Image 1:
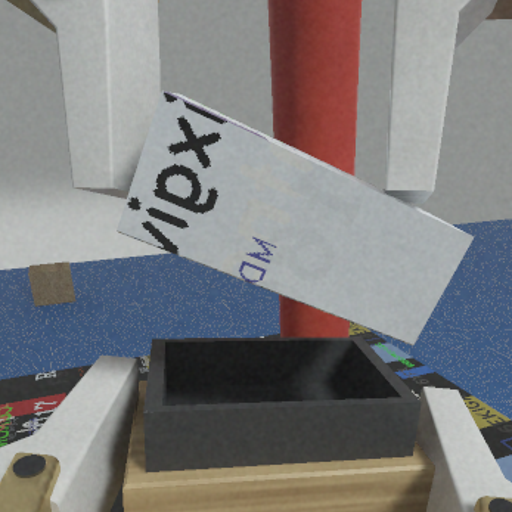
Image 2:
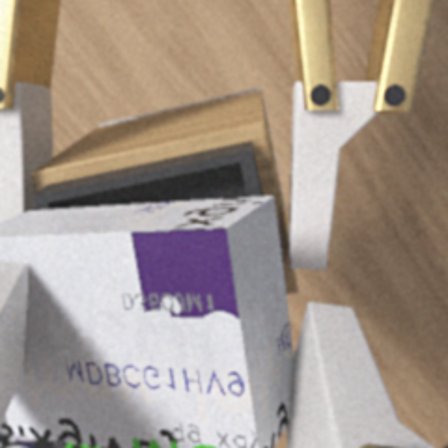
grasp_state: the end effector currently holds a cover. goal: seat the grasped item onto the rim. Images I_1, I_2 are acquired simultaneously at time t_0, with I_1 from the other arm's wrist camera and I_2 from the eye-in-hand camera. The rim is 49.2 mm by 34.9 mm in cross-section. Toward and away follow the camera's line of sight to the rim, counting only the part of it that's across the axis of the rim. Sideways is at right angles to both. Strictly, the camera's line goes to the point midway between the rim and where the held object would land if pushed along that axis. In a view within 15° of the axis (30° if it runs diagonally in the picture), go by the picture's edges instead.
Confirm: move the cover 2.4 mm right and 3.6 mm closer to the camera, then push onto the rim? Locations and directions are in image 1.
Not yet. Swing the cover's back end 20° left, pivoting on its leading end. Roll it 3° counterclockwise, as seen from its back end. Then make that move, and push it straight on.
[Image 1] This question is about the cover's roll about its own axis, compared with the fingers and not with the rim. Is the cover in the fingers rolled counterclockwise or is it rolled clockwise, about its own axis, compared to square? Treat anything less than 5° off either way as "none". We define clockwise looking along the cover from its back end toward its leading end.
counterclockwise
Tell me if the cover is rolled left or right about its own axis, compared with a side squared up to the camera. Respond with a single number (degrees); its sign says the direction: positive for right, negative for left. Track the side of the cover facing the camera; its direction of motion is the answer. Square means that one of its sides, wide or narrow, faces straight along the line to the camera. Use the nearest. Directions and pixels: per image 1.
11
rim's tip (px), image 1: [273, 367]
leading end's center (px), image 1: [267, 262]
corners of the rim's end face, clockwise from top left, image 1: [152, 338], [361, 336], [421, 402], [143, 412]
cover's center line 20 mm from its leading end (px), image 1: [309, 163]
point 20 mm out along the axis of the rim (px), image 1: [279, 270]
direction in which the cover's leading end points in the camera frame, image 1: [-0.41, 0.85, 0.33]
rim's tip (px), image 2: [158, 249]
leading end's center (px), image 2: [157, 300]
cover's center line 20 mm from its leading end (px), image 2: [100, 343]
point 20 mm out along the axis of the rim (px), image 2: [144, 282]
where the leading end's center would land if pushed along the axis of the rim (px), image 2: [169, 264]
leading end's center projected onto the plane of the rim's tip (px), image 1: [262, 359]
